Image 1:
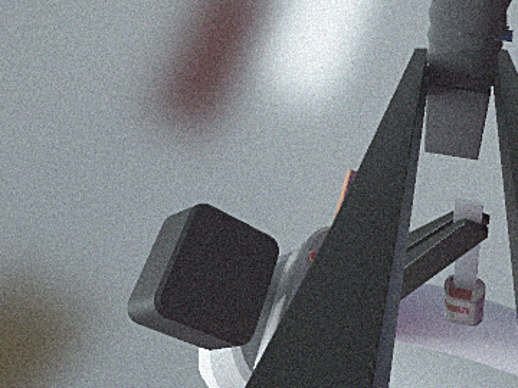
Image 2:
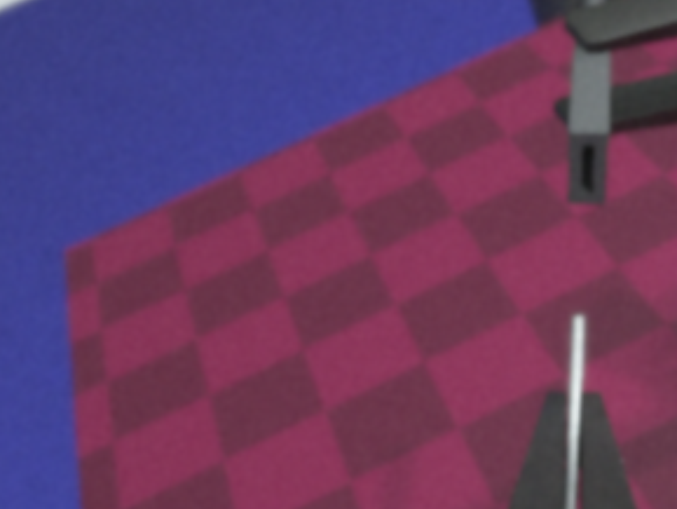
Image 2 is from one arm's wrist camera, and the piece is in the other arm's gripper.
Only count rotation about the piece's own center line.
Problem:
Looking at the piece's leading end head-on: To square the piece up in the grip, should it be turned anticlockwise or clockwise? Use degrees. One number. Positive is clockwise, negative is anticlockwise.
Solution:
7
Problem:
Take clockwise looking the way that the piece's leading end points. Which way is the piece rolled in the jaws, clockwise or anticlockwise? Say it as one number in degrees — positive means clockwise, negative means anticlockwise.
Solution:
7
